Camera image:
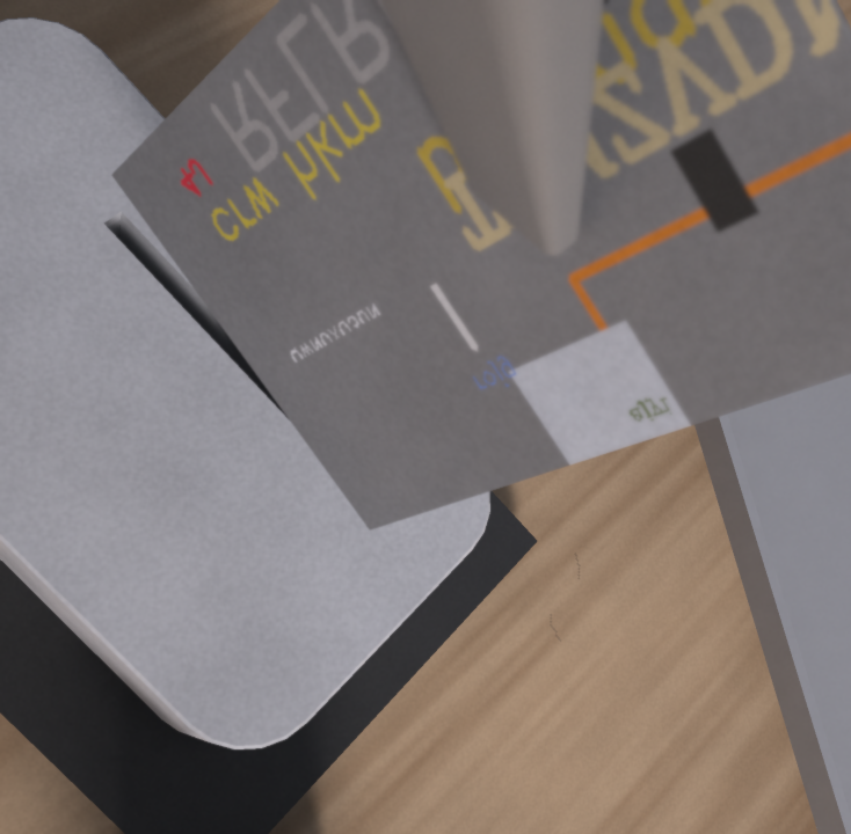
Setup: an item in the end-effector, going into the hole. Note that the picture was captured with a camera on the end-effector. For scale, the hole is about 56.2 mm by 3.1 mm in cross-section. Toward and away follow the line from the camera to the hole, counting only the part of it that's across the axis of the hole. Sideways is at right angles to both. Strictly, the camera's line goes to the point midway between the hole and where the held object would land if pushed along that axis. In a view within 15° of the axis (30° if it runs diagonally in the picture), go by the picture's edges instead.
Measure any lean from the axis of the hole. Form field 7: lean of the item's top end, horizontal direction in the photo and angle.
Right, 16°

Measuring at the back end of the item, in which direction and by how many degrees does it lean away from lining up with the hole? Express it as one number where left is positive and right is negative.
-16°

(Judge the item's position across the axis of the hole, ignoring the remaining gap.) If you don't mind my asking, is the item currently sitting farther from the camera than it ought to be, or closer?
closer

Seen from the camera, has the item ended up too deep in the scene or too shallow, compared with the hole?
Too shallow

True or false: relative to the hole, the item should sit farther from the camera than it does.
True

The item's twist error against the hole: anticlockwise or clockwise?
The twist error is clockwise.

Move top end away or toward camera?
toward
